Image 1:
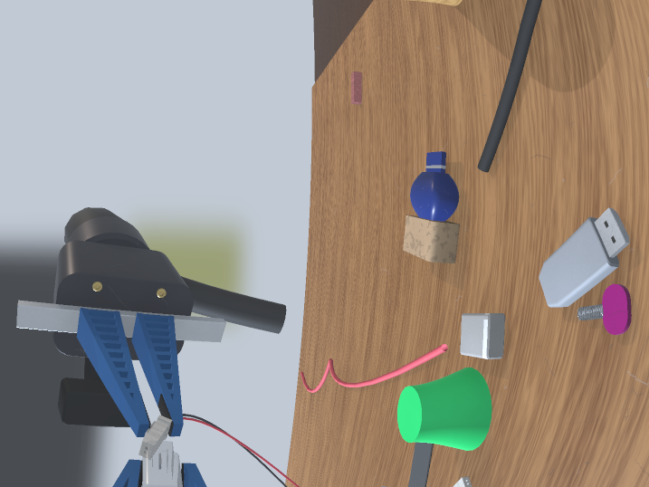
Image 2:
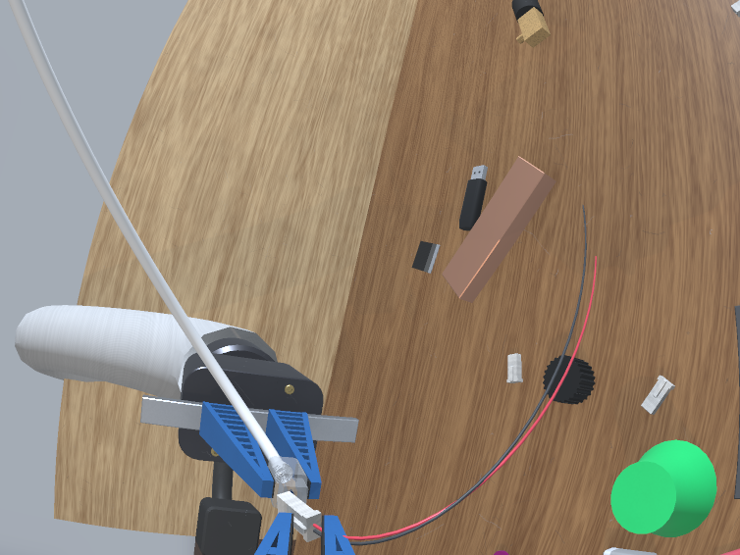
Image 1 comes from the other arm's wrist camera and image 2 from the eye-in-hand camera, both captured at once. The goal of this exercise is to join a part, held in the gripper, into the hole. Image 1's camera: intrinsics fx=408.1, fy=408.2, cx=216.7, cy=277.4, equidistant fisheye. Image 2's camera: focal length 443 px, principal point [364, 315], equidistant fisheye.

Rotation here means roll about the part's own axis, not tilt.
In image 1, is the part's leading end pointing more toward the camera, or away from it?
toward
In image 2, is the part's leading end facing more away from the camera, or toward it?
away
